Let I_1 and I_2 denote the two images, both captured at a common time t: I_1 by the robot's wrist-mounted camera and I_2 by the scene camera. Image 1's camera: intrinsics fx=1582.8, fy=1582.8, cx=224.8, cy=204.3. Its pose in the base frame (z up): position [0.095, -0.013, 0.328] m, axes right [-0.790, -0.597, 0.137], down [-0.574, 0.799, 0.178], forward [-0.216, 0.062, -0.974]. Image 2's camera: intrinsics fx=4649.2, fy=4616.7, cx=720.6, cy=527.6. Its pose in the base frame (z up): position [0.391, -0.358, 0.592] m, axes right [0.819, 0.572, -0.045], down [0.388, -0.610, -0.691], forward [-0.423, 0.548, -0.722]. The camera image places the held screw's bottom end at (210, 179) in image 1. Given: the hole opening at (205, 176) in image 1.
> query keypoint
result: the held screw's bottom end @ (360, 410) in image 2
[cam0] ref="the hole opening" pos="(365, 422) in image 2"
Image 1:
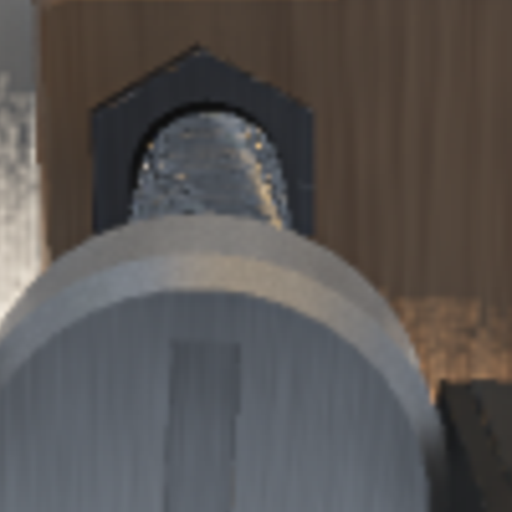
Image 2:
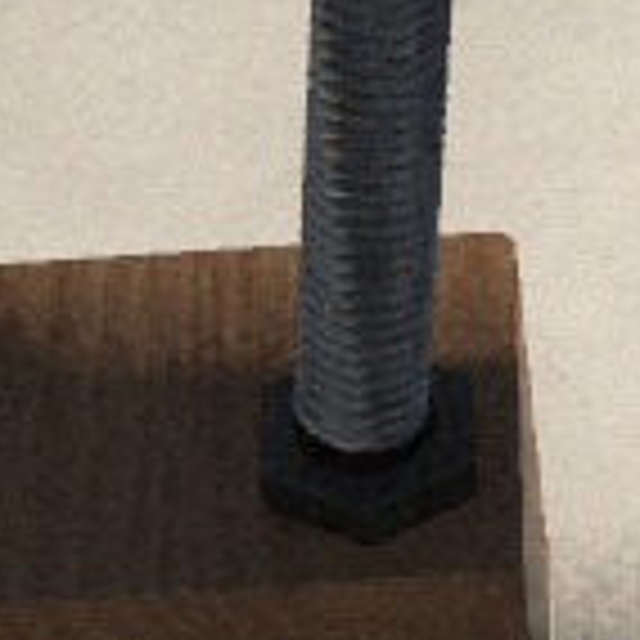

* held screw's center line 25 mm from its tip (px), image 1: (209, 224)
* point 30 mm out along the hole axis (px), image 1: (236, 215)
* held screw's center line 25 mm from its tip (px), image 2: (367, 280)
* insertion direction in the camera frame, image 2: [0.05, 0.69, 0.72]
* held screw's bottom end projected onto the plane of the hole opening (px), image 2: (362, 423)
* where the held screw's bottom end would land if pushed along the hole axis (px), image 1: (208, 176)
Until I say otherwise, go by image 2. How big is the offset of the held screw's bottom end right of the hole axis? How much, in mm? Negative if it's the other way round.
-0.4
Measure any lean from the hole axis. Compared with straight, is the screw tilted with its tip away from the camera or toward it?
It's tilted with its tip toward the camera.
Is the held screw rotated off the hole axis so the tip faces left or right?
left
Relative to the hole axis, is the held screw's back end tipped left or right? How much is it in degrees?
8 degrees right
